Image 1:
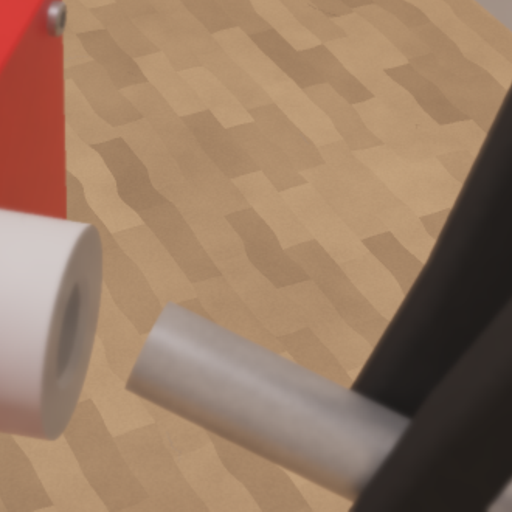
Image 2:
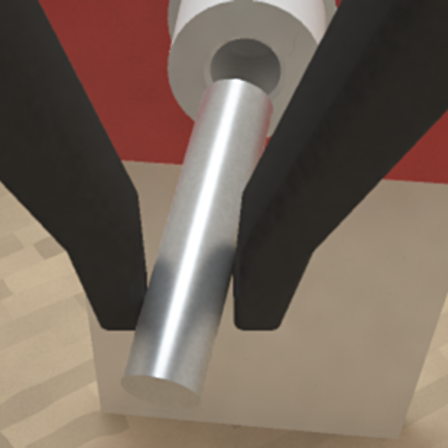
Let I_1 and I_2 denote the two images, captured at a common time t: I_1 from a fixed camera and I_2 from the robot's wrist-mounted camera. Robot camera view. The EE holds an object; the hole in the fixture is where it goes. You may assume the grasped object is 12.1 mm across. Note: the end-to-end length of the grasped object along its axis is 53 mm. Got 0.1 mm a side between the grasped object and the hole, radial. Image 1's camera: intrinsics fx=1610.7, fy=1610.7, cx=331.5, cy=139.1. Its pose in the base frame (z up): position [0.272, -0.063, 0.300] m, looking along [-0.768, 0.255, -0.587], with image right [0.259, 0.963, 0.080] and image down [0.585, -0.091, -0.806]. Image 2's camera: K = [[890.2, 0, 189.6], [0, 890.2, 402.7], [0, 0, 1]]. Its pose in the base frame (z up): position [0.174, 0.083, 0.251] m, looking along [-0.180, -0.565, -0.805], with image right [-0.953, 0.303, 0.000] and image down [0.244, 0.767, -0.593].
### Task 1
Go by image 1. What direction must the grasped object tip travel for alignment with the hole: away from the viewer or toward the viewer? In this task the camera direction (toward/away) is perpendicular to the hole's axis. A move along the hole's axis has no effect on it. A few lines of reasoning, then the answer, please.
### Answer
Image 1: tip at [147, 344], hole at [73, 332]
Image 2: tip at [237, 105], hole at [245, 74]
Let g be the gap along the axis, d the offset away from image 1's camera, and s the offset downward in image 1
s ≈ 0.0 mm
In image 1 it looks 9.2 mm out along the axis: 0.98 g + 0.22 d = 9.2
In image 2 it looks -0.6 mm across the axis (right is positive): 0.76 d - 0.65 s = -0.6
Solving: g = 9.6 mm, d = -0.8 mm
Answer: away
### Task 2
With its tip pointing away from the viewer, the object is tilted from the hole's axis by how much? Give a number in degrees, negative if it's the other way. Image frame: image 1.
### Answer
-6
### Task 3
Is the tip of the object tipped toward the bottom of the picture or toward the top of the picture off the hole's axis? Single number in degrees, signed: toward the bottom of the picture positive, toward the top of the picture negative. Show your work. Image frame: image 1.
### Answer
Tip at [147, 344]
30 mm back along its center line: [365, 452]
If it were straight, that would be at [387, 385]
The difference has a component of 70.6 px toward the bottom of the picture
At about 8.26 px/mm, that's 70.6 / 8.26 = 8.5 mm
Its back end leans asin(8.5 / 30) = 16° that way, so its tip points toward the top of the picture
Answer: -16
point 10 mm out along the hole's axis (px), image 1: [151, 345]
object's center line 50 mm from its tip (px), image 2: [165, 375]
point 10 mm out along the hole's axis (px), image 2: [240, 109]
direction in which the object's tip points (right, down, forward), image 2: [0.23, -0.91, 0.33]
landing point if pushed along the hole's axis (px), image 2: [242, 71]
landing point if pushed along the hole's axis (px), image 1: [72, 332]
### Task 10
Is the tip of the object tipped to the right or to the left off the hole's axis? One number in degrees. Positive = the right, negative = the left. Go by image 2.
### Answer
6
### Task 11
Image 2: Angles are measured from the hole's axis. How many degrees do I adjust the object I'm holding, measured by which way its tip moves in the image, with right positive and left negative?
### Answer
-6°
